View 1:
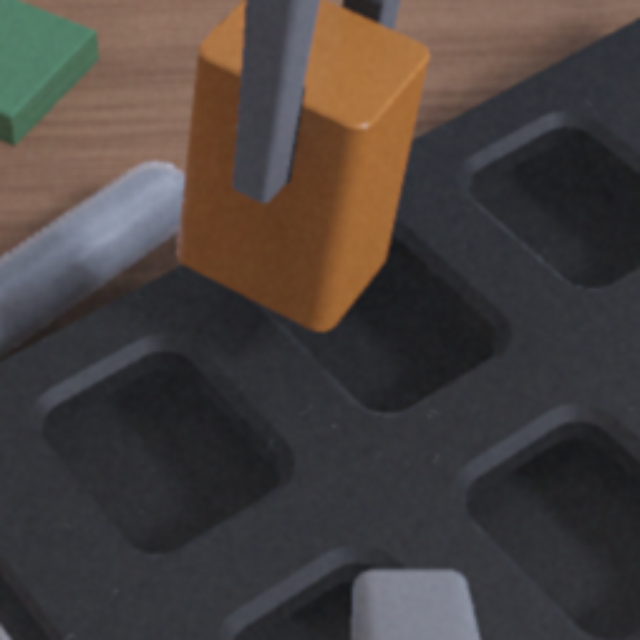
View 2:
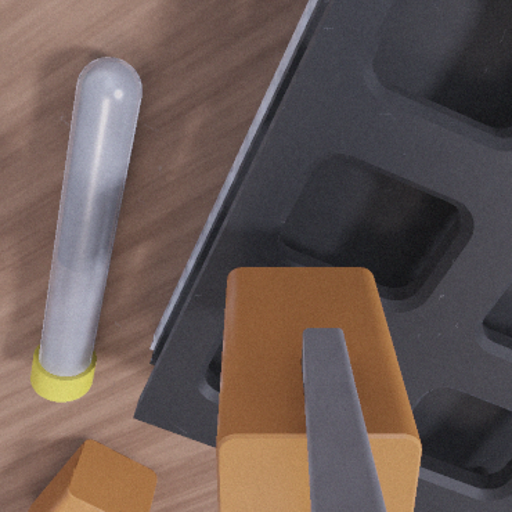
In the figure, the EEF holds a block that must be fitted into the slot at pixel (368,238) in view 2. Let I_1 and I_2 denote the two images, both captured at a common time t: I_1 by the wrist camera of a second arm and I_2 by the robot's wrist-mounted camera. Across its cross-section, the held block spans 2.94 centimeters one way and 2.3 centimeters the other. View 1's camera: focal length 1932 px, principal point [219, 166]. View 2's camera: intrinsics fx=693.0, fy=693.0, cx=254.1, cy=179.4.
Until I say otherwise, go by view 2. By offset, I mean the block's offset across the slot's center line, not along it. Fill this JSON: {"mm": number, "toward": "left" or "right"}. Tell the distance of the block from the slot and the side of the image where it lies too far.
{"mm": 15, "toward": "left"}

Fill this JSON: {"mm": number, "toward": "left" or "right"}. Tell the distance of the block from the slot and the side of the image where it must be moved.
{"mm": 15, "toward": "right"}

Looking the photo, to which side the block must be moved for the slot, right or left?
Right

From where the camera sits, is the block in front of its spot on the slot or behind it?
behind

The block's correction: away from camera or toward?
Toward the camera.

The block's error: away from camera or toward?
Away from the camera.

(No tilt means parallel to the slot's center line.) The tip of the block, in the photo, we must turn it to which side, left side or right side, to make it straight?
right

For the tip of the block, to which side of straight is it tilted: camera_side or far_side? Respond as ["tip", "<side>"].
["tip", "far_side"]

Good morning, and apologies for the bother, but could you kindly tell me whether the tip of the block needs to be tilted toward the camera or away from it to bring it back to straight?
Toward

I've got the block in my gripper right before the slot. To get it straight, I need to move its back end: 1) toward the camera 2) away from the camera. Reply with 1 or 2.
2

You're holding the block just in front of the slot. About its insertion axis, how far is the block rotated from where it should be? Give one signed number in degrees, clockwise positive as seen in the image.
-23°
